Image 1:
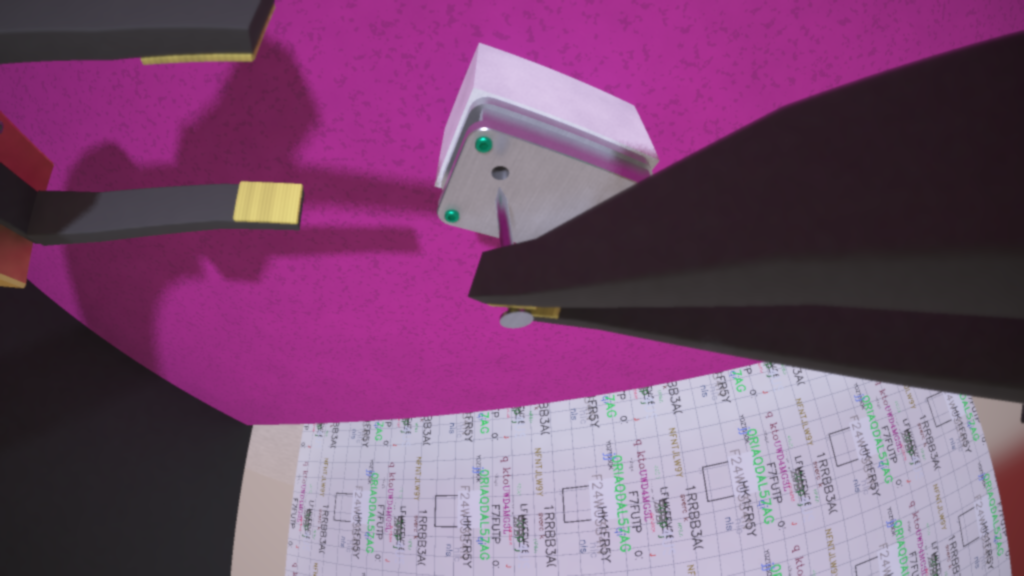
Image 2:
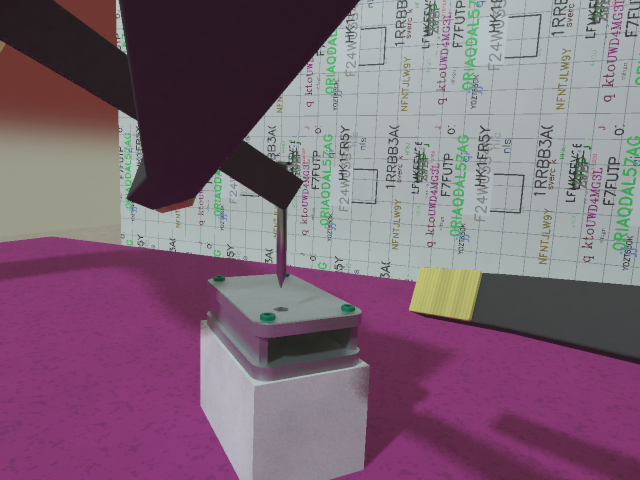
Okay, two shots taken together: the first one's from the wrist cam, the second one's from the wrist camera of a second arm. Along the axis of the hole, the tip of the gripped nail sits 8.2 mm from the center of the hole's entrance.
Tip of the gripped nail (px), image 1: [499, 187]
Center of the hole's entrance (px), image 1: [500, 173]
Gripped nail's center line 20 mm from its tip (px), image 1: [506, 238]
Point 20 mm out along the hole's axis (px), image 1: [500, 216]
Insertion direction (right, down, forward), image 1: [-0.02, -0.80, 0.59]
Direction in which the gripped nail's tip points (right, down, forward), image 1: [-0.11, -0.84, 0.53]
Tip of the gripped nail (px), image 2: [281, 288]
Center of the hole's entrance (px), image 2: [281, 309]
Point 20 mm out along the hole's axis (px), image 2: [283, 255]
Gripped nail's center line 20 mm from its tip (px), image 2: [281, 233]
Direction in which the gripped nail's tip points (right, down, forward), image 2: [-0.02, 1.00, 0.04]
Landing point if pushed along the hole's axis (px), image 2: [280, 309]
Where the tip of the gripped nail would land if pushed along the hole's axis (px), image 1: [499, 171]

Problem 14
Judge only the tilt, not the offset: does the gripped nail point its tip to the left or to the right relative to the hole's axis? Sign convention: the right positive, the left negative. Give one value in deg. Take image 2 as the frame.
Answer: 0.8

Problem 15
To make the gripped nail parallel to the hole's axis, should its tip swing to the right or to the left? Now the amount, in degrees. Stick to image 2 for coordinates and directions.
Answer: 0.8 degrees left

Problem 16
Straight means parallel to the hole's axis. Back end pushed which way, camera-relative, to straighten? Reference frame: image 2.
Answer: Toward the camera.
